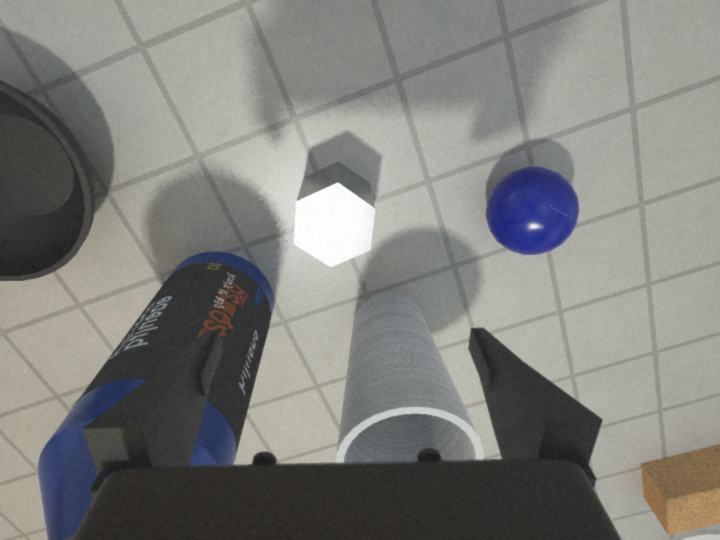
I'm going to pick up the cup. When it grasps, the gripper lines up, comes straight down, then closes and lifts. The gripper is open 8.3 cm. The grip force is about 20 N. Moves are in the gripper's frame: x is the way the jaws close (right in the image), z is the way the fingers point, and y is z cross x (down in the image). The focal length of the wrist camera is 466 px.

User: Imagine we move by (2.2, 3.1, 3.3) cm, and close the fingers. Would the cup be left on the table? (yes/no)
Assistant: yes

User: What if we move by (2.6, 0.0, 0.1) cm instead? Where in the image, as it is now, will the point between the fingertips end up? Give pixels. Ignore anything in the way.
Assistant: (422, 337)

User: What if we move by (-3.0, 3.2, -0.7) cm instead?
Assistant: (261, 427)

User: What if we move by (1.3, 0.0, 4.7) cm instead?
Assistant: (375, 275)

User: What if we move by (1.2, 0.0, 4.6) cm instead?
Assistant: (374, 276)

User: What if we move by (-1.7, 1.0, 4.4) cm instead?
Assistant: (305, 299)

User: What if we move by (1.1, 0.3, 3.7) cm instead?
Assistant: (373, 294)

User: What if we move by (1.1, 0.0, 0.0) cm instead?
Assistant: (378, 339)

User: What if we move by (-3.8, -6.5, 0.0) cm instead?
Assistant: (205, 141)
